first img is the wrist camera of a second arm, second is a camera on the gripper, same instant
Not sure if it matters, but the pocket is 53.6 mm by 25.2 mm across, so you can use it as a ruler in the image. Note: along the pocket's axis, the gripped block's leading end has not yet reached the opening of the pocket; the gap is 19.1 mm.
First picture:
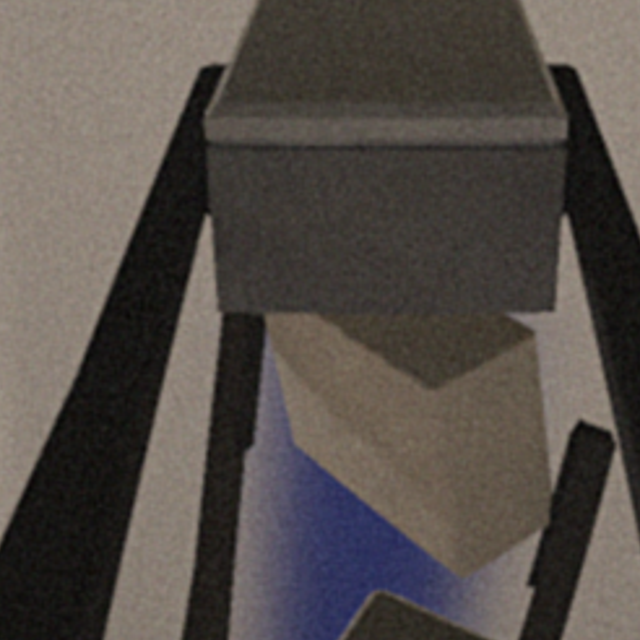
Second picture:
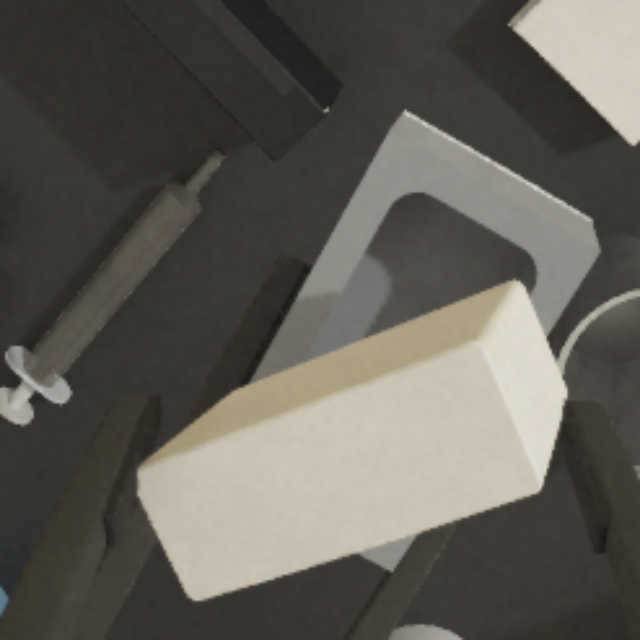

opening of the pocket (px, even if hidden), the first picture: (388, 188)
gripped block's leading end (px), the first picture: (383, 299)
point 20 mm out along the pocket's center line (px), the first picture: (388, 316)
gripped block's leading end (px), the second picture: (393, 396)
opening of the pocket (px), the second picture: (391, 366)
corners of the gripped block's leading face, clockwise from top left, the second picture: (227, 392), (520, 276), (571, 398), (279, 502)
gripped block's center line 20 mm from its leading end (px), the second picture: (357, 441)
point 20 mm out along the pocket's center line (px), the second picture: (376, 414)
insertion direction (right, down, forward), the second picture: [0.14, -0.30, 0.94]
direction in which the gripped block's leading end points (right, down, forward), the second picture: [0.26, -0.22, 0.94]
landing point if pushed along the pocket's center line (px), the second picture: (406, 351)
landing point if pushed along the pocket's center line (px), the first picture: (382, 178)

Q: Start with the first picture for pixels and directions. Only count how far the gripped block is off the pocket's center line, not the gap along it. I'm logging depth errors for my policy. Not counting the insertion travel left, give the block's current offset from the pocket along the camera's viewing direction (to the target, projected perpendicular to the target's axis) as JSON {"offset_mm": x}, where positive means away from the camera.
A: {"offset_mm": 3}

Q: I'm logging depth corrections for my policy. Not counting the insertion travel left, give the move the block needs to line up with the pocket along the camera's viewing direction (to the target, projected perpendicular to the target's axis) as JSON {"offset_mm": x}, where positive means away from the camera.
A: {"offset_mm": -3}

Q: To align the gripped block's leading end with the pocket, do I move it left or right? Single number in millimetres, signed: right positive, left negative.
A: 1

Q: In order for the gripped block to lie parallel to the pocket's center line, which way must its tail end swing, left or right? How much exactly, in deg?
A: left, 8 degrees

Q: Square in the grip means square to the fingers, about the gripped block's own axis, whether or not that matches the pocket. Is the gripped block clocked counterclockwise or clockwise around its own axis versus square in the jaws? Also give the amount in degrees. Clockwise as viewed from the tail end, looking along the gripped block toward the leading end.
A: counterclockwise, 25 degrees

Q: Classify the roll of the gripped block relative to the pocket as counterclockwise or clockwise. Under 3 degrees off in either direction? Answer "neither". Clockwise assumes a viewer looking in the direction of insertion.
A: clockwise

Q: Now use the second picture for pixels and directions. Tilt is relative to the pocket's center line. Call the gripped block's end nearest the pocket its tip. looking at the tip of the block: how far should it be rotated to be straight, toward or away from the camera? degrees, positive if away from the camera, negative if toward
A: -2°

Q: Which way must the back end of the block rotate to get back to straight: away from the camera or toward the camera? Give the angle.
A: Away from the camera, 2°
